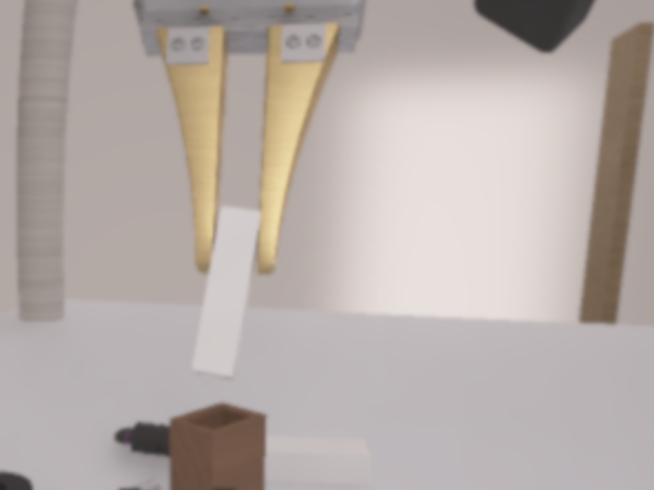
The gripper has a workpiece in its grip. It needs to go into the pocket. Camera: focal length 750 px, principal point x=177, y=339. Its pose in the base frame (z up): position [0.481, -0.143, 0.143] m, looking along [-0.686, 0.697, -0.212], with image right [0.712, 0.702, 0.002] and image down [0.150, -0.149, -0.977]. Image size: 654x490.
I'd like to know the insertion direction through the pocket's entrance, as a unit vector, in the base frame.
[0.00, 0.00, -1.00]

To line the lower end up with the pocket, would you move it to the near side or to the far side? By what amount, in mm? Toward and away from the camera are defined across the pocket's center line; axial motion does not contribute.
Unclear from this view: somewhere between 8.0 mm to the near side and 4.0 mm to the far side. I'd look again from closer, or from another side.

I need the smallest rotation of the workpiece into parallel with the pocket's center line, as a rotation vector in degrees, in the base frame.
[18, 3, 0]

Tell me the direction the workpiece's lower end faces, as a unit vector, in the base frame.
[0.06, -0.31, -0.95]

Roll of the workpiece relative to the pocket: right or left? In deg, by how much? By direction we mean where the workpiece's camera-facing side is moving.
36 deg right

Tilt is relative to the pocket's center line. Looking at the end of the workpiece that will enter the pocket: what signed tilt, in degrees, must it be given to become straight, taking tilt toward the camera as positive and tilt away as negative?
-16°

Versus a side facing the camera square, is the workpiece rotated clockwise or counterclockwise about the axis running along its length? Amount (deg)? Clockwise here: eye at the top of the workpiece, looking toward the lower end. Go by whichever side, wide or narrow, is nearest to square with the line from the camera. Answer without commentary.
5 deg clockwise

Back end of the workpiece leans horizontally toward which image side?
Right

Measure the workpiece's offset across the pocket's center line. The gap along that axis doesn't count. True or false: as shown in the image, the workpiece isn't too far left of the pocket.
False

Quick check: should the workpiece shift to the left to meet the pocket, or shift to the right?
It should shift to the right.
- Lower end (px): x=213, y=376
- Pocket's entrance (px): x=218, y=417
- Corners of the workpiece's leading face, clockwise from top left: x=194, y=372, x=229, y=378, x=232, y=379, x=199, y=374
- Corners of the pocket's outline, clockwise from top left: x=182, y=419, x=222, y=406, x=253, y=414, x=213, y=428
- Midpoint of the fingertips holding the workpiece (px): x=234, y=271
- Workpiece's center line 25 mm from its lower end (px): x=225, y=312
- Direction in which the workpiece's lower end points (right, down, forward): [-0.18, 0.98, -0.06]
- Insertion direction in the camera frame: [0.00, 0.98, 0.21]
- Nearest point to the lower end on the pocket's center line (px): x=218, y=377
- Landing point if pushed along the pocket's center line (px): x=213, y=415
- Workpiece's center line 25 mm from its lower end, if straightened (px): x=214, y=311
